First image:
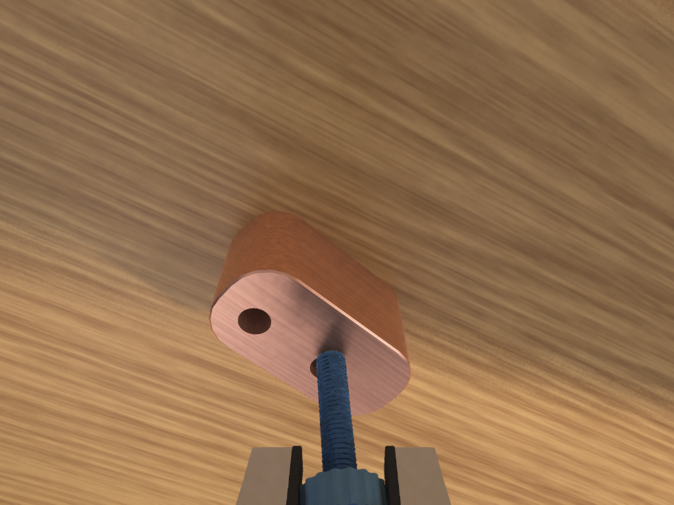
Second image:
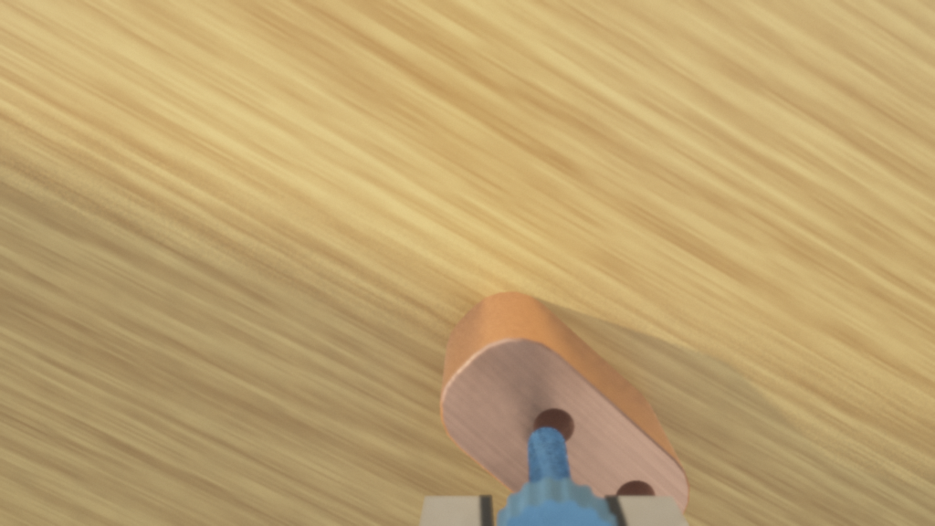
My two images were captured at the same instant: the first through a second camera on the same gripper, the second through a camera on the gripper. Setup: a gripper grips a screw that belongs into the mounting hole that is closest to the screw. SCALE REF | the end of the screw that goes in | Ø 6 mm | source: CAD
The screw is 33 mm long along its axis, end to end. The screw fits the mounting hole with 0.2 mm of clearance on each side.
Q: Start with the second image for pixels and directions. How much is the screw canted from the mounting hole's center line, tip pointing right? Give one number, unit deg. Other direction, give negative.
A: 2
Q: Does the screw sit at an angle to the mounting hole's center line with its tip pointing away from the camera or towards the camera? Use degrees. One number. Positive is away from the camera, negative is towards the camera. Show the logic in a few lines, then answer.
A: If it were straight, the screw would be seen about 30° from end-on
It's seen about 22° from end-on
Its back end leans 30 - 22 = 8° towards the camera, so its tip points away from the camera
=> 8
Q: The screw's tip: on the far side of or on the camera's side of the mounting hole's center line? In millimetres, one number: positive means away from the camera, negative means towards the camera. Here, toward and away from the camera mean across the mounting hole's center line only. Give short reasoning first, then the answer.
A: The second image: tip at (546, 444), mounting hole at (553, 427)
The first image: tip at (330, 359), mounting hole at (325, 368)
Let g be the gap along the axis, d the offset away from the second image's camera, and s the offset to the right in the second image
s ≈ -1.7 mm
In the second image it looks 2.4 mm out along the axis: 0.48 g + 0.88 d + 0.01 s = 2.4
In the first image it looks -1.7 mm out along the axis: 0.69 g - 0.71 d + 0.17 s = -1.7
Solving: g = 0.5 mm, d = 2.5 mm
=> 2.5
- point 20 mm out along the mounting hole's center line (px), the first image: (325, 449)
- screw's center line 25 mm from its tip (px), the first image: (340, 477)
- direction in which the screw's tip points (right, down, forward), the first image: [-0.08, -0.63, 0.77]
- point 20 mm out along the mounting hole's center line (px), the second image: (570, 503)
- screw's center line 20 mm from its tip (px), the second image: (552, 505)
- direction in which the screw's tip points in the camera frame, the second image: [0.07, -0.13, 0.99]
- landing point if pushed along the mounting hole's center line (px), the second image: (546, 443)
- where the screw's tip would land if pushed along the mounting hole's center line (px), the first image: (330, 357)
